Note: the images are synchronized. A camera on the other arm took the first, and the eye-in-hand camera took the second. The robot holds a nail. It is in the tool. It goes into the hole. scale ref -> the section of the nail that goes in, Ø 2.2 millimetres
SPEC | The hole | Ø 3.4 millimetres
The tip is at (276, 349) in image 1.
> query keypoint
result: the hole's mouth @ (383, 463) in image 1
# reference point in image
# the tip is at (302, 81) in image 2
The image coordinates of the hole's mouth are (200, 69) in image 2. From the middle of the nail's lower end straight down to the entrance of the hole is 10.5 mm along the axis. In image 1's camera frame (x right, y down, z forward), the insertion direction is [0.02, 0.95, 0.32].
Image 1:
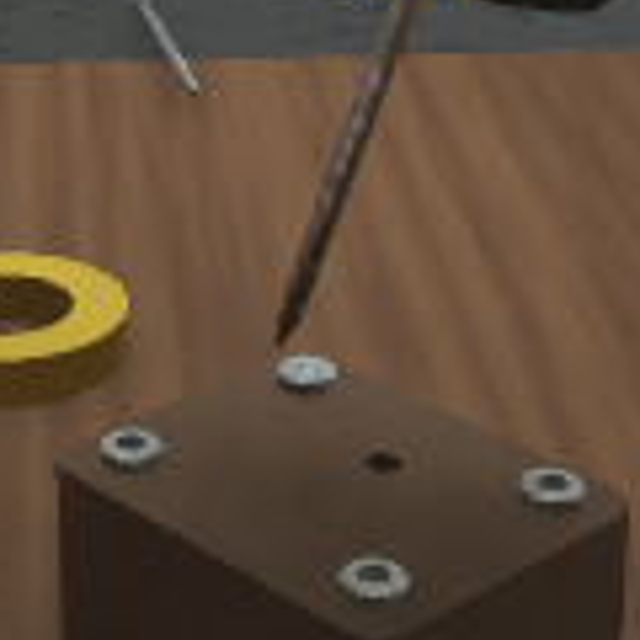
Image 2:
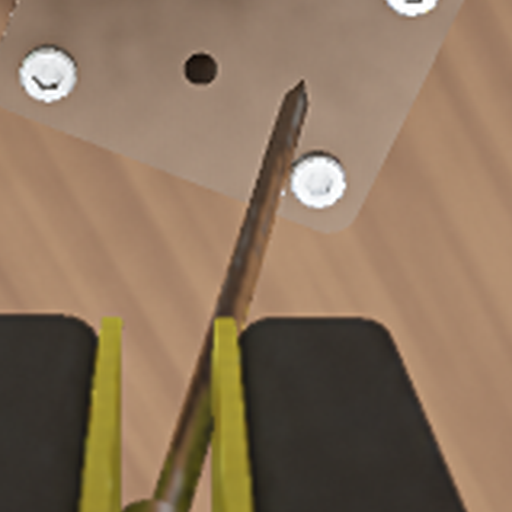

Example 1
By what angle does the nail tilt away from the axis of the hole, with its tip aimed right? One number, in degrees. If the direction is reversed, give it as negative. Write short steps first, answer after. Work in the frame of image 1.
Tip at (276, 349)
30 mm back along its center line: (395, 29)
If it were straight, that would be at (279, 17)
The difference has a component of 116.0 px right
At about 12.29 px/mm, that's 116.0 / 12.29 = 9.4 mm
Its tail end leans asin(9.4 / 30) = 18° that way, so its tip points left
So: -18

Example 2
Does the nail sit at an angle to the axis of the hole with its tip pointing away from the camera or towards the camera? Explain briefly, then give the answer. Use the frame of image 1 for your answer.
If it were straight, the nail would be seen about 64° from end-on
It's seen about 69° from end-on
Its tail end leans 69 - 64 = 5° away from the camera, so its tip points towards the camera
So: Towards
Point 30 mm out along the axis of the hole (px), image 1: (391, 140)
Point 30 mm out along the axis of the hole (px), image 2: (209, 233)
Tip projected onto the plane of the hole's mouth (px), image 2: (290, 37)
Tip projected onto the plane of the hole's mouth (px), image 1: (275, 459)

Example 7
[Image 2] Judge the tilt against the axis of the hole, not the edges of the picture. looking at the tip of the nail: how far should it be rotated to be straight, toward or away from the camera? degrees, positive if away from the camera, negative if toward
+8°

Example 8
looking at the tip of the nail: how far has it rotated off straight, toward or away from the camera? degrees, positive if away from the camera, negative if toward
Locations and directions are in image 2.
-8°
